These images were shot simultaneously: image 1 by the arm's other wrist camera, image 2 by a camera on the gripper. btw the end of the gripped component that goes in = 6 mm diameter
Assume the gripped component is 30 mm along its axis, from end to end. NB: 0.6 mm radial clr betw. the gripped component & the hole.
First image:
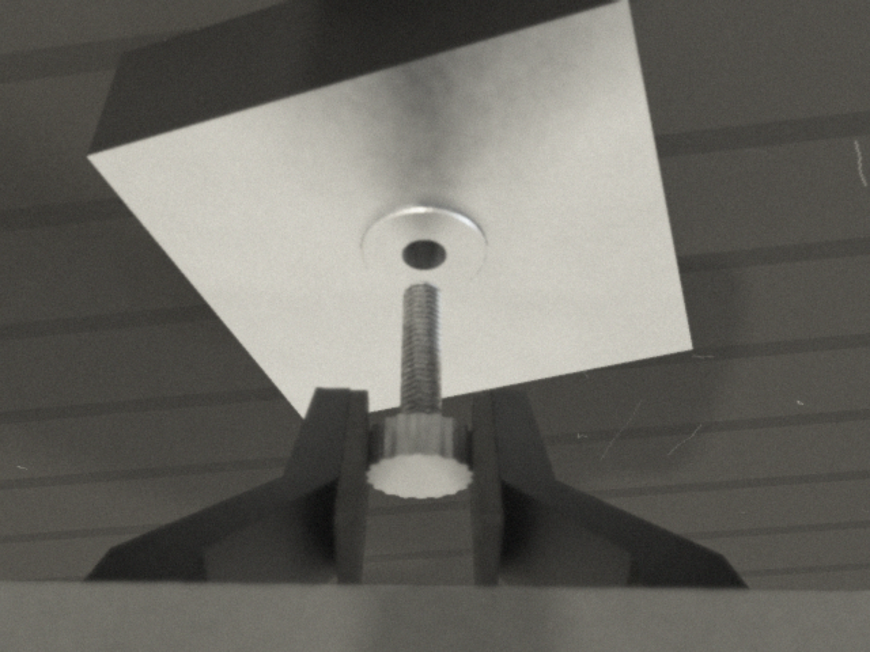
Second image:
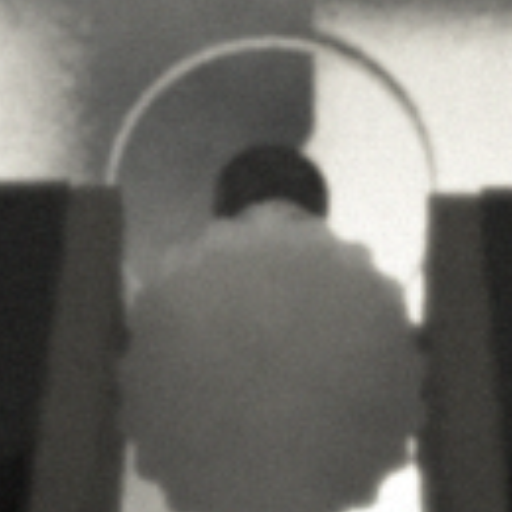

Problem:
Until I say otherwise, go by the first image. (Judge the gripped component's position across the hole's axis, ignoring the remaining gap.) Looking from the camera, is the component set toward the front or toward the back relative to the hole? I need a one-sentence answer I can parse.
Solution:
It is set toward the front.

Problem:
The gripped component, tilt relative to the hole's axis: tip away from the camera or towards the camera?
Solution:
towards

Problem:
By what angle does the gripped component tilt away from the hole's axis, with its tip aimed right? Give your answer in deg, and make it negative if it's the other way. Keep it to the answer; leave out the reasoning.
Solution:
1

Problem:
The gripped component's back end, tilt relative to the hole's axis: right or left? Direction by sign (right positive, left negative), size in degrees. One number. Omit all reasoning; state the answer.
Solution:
-1
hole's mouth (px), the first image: x=424, y=255
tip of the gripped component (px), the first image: x=422, y=291
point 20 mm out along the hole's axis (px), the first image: x=424, y=357
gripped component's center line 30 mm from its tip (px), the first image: x=419, y=475
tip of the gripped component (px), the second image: x=273, y=252
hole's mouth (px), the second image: x=271, y=201
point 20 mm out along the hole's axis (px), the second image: x=264, y=308
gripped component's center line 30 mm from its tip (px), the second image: x=271, y=390
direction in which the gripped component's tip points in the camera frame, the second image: [-0.01, -0.12, 0.99]
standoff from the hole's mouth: 8 mm
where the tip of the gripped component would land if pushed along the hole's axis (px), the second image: x=276, y=211
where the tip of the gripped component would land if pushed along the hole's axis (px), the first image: x=422, y=252
